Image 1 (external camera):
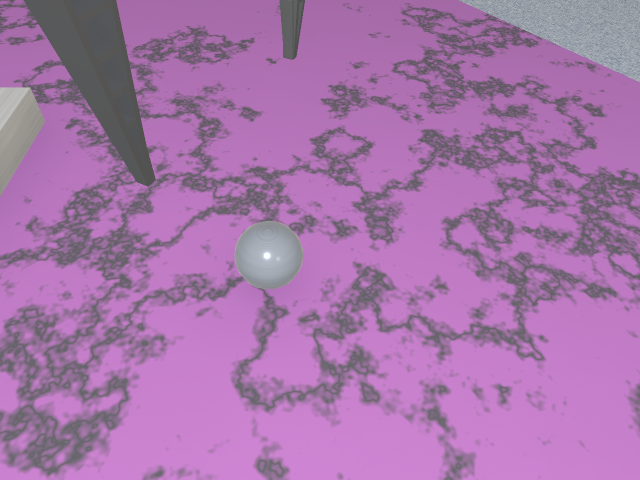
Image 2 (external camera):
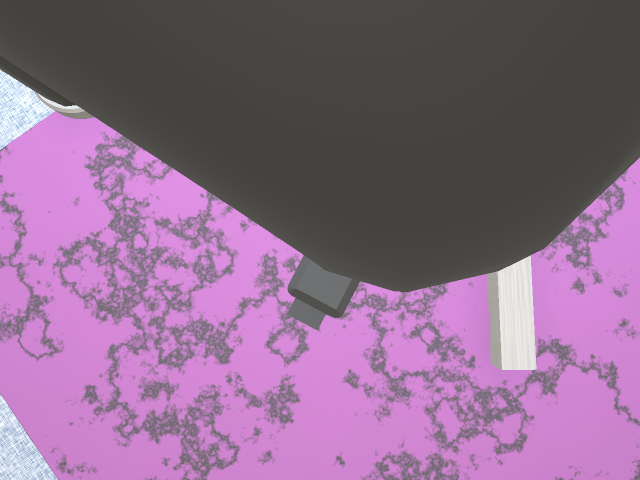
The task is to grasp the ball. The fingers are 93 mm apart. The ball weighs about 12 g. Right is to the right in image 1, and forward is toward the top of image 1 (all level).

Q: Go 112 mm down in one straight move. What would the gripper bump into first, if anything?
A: The table
